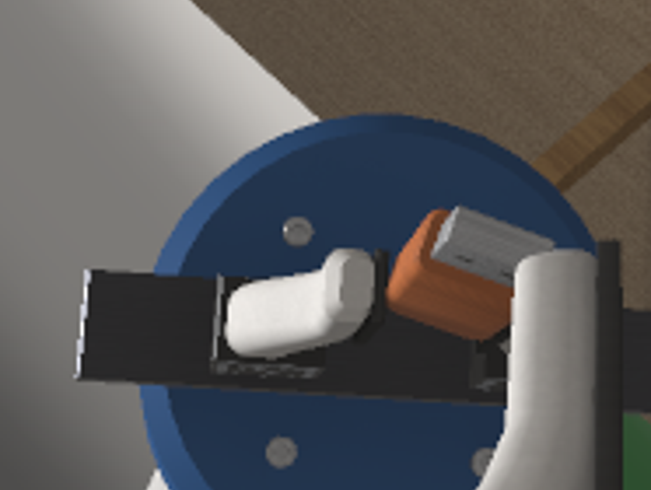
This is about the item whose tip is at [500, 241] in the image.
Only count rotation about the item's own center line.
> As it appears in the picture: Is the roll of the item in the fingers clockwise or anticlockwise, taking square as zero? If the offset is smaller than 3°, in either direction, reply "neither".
clockwise
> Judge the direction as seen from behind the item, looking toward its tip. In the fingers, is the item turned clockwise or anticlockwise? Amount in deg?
anticlockwise, 16°
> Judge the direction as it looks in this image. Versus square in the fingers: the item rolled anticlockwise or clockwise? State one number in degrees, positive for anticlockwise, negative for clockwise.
-16
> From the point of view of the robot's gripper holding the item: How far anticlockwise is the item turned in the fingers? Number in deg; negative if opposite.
16
